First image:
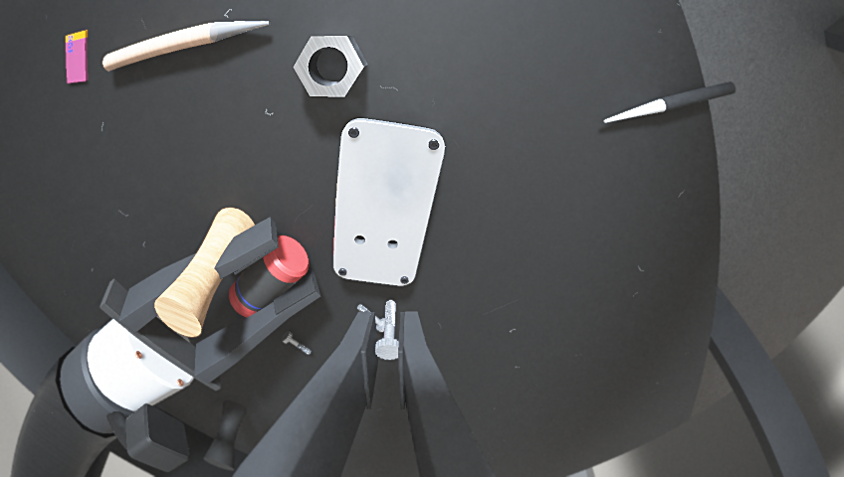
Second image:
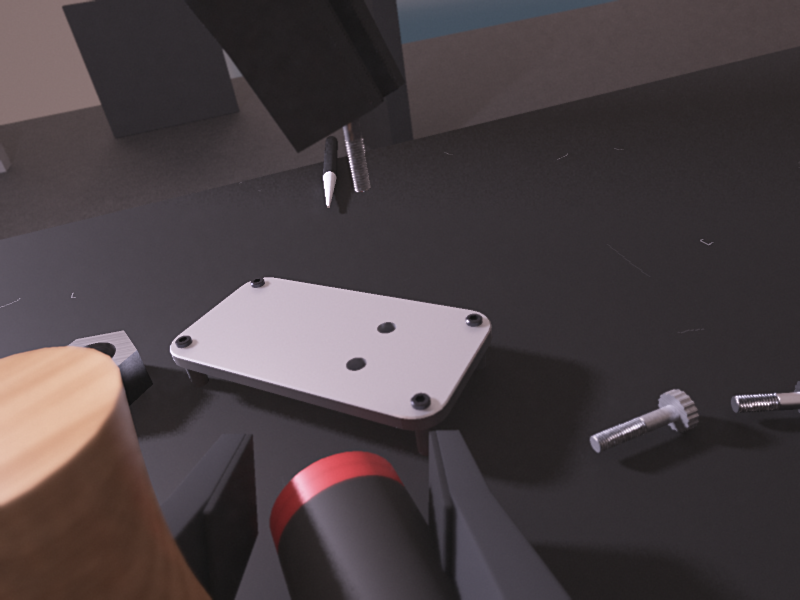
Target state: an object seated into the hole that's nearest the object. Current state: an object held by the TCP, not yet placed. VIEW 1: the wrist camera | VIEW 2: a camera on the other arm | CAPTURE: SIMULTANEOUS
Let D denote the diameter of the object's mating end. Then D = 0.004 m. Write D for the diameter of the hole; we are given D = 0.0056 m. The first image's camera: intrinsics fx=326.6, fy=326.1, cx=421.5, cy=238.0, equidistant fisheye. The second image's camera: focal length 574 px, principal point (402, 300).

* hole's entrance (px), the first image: (392, 244)
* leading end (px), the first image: (390, 303)
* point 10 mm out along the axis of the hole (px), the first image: (391, 256)
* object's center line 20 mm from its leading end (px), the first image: (388, 342)
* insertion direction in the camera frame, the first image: [-0.03, -0.57, 0.82]
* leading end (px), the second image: (362, 189)
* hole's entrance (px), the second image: (386, 327)
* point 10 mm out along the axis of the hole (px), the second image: (381, 297)
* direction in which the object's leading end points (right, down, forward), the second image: [0.13, 0.84, 0.53]
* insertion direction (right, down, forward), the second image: [0.13, 0.84, 0.53]
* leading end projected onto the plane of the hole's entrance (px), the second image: (387, 326)
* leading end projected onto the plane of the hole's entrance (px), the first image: (394, 244)
